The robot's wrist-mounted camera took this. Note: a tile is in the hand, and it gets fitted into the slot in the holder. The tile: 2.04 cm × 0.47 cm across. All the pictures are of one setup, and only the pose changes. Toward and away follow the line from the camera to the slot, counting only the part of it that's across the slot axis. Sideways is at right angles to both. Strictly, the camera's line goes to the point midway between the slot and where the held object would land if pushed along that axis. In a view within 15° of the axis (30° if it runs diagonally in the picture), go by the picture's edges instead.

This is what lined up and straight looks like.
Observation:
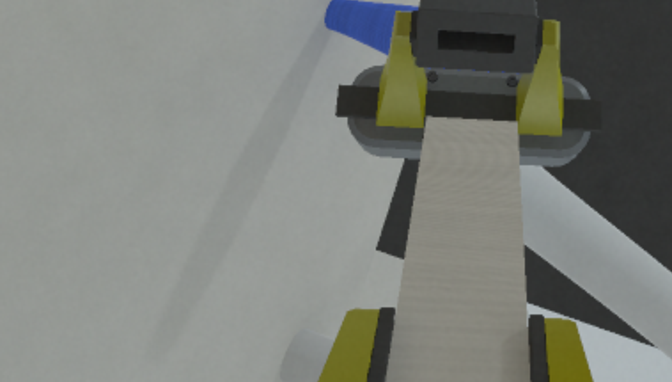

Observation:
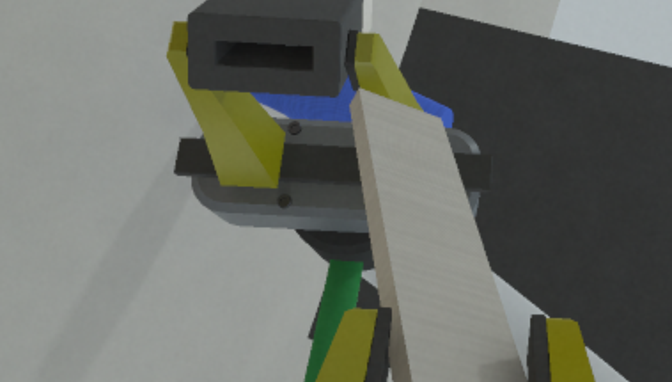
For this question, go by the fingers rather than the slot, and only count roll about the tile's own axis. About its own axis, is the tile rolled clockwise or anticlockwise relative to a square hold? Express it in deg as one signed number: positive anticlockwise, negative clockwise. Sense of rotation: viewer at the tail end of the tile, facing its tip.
-26
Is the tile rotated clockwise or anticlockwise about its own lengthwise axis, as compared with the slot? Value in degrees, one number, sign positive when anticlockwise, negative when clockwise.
-25
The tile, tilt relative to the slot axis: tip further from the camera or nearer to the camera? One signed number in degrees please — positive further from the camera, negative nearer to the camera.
-3

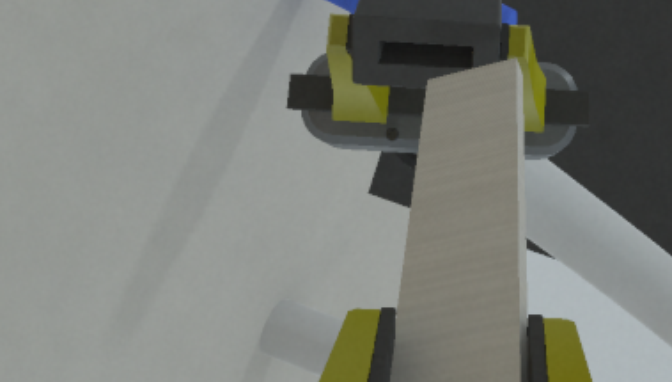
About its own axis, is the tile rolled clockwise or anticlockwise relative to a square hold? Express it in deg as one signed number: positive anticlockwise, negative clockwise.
21
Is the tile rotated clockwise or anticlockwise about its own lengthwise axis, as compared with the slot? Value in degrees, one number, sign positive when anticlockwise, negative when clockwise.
21
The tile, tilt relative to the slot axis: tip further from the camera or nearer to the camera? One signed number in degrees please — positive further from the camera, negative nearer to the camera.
-7

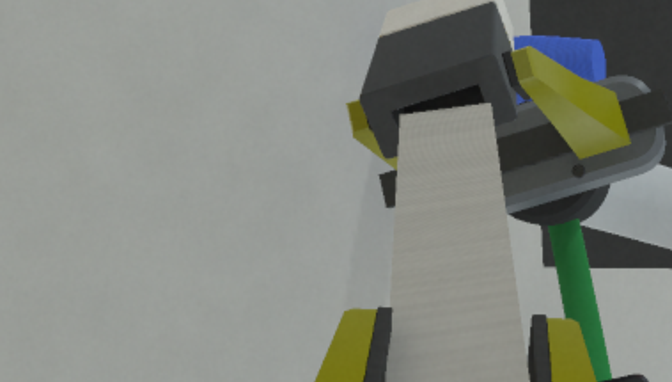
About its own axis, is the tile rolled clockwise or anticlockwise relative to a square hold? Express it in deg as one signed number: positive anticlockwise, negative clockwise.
10
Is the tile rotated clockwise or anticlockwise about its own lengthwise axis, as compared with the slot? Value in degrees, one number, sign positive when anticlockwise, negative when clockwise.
-12
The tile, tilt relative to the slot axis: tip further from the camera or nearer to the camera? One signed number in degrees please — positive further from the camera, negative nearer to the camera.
-2

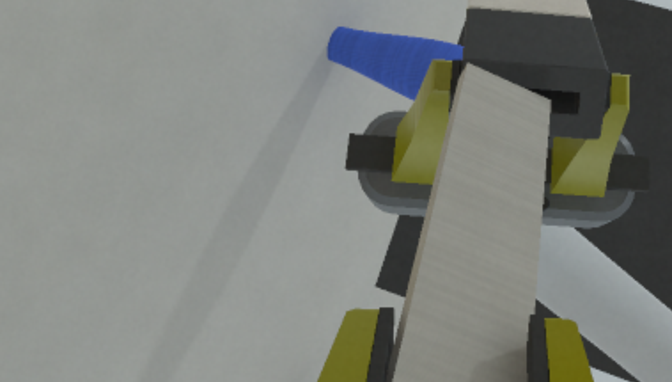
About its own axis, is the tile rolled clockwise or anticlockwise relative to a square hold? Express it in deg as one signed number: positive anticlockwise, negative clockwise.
-22
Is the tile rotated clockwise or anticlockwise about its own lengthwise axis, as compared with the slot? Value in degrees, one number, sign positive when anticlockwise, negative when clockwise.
-21
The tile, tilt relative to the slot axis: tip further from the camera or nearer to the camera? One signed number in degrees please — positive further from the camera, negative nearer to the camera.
-10
